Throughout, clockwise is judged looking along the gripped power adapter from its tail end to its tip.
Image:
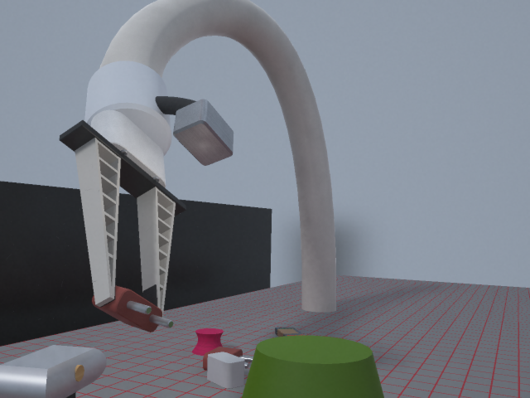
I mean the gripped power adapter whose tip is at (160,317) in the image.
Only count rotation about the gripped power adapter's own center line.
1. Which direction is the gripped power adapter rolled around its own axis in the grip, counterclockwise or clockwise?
Counterclockwise
